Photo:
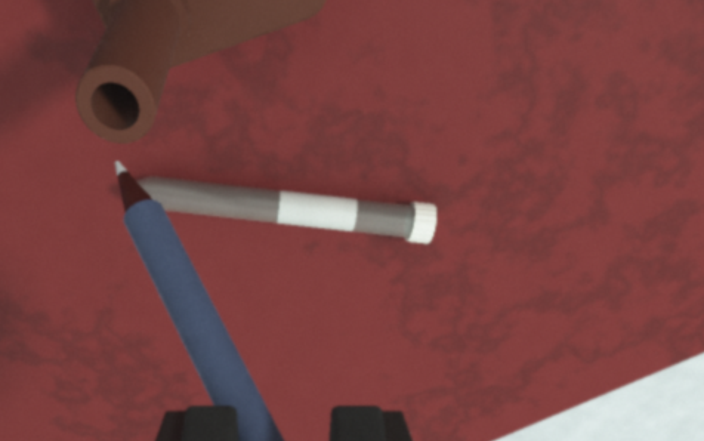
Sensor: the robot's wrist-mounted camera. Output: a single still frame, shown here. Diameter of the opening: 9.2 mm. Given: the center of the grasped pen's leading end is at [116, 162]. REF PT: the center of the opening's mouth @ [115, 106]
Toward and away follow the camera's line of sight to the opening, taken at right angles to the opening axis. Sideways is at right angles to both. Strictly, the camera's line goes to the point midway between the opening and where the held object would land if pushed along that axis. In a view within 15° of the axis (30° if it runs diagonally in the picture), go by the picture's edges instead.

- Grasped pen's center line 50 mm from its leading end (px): [230, 387]
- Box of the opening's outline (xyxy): [91, 82, 139, 130]
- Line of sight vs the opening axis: 27°
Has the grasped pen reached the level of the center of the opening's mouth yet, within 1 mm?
No
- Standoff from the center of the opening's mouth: 10 mm
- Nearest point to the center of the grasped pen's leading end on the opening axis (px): [105, 131]
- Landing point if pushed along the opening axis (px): [125, 136]
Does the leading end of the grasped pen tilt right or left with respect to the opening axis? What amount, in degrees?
Left, 34°
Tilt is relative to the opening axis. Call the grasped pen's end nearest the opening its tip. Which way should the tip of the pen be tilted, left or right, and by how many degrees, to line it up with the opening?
Right, 34 degrees
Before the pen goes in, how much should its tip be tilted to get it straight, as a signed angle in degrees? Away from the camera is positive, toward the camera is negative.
+6°
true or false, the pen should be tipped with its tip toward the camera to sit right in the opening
false
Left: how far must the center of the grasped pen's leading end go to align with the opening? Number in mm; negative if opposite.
+4
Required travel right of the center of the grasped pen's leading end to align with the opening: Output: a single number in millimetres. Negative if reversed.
-4
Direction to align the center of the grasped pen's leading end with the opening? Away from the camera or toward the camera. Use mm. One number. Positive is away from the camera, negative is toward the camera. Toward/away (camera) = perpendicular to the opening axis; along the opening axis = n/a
-5
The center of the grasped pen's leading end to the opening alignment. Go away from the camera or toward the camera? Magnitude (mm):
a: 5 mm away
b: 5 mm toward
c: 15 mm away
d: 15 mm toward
b
